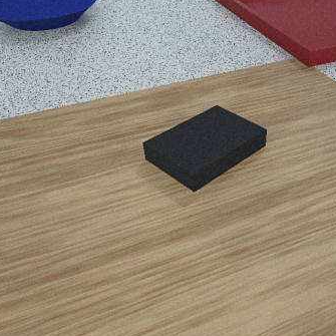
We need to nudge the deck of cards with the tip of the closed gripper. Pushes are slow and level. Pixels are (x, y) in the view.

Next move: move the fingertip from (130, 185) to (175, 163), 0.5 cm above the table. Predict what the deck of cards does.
It slides along with almost no turn.
